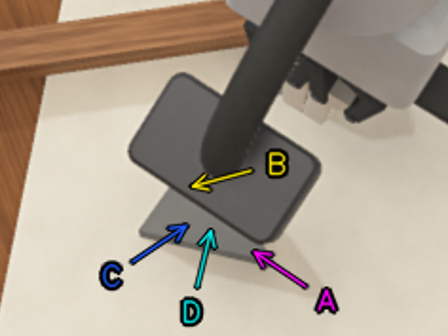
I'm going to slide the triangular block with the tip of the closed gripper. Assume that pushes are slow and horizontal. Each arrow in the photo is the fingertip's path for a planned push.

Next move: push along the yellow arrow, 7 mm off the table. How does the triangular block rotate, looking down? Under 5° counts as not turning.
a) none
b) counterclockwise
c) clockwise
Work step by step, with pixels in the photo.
The push goes from (251, 170) to (192, 186).
In the photo, it goes mostly left.
The center of mass is at (202, 217).
The push's line passes above the center of mass.
Pushing left, above the center of mass, turns it counterclockwise.
Answer: b
